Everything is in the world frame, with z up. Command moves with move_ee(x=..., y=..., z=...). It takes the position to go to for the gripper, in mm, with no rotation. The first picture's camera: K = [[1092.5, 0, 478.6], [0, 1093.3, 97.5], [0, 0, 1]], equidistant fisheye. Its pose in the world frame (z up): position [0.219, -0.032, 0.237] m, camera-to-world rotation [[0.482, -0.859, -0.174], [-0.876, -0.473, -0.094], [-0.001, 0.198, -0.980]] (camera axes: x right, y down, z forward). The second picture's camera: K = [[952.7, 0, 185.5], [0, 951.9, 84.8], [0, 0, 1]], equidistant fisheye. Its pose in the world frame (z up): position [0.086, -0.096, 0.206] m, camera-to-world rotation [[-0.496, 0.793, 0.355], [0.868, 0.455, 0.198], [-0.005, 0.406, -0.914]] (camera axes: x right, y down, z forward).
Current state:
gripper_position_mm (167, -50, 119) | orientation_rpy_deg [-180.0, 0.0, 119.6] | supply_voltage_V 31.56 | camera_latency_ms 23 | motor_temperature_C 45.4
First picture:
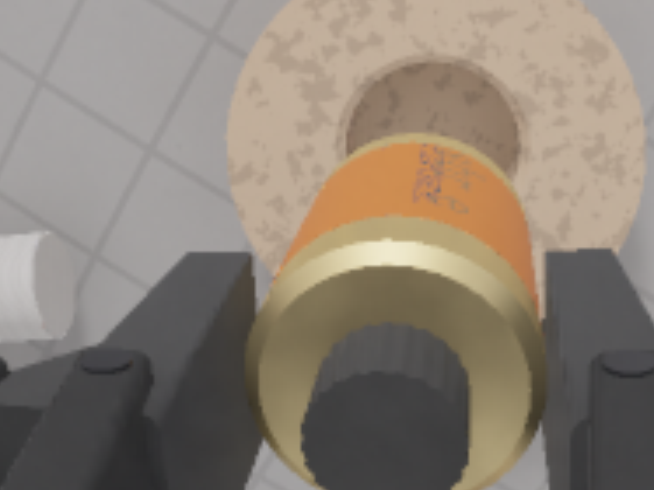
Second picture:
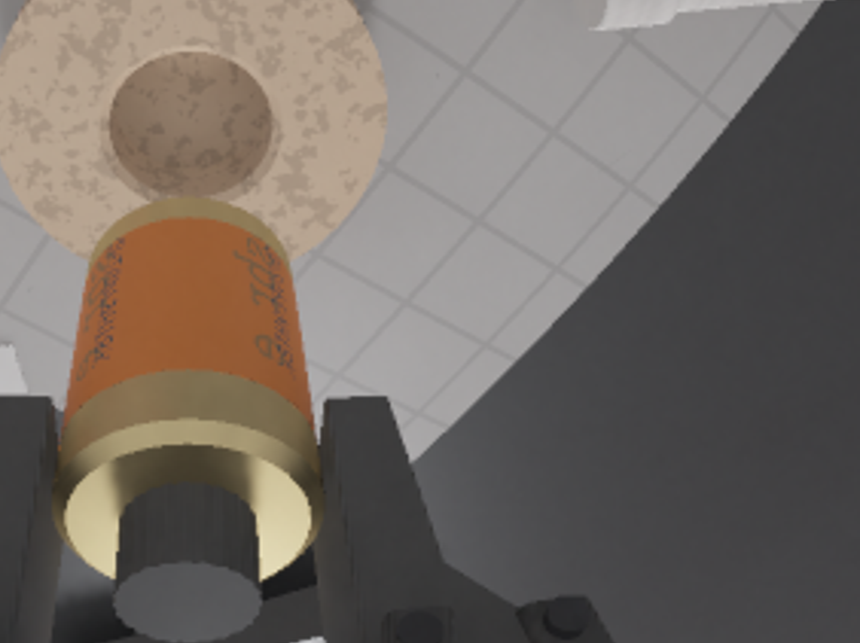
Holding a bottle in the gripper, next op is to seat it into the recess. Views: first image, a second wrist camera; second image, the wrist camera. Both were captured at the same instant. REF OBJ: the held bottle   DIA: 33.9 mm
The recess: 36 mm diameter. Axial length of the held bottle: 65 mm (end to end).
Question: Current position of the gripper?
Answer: (167, -50, 119)
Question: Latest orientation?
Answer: [-180.0, 0.0, 119.6]
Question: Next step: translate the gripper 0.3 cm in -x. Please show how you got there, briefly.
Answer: Now at (167, -50, 119)
Move by (-3, 0, 0)
x: 167 - 3 = 164
y: -50 + 0 = -50
z: 119 + 0 = 119
Answer: move_ee(x=164, y=-50, z=119)
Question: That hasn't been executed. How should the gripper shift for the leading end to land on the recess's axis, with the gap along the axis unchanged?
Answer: move_ee(x=167, y=-50, z=119)
